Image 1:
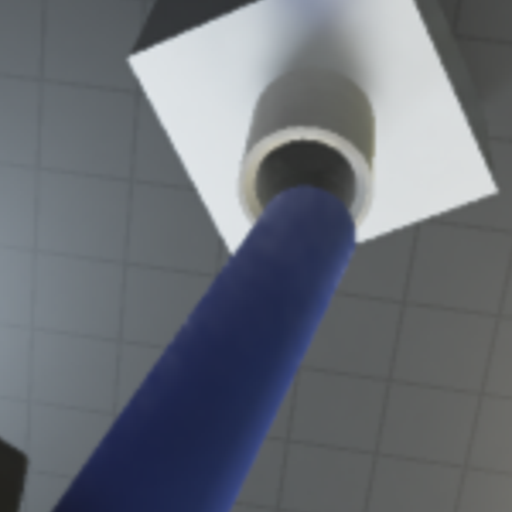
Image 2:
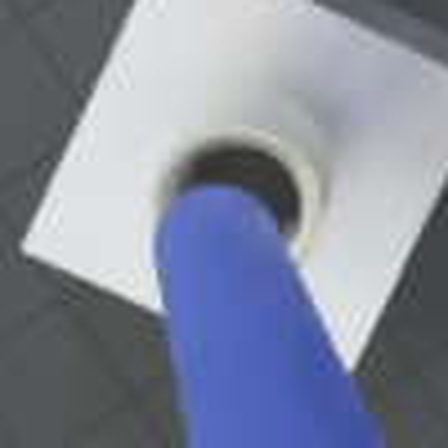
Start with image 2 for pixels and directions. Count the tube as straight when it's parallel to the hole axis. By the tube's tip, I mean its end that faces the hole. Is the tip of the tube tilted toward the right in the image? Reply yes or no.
no

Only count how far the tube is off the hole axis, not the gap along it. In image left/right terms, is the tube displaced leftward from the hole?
Yes

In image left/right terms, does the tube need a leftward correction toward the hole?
No

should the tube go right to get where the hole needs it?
yes
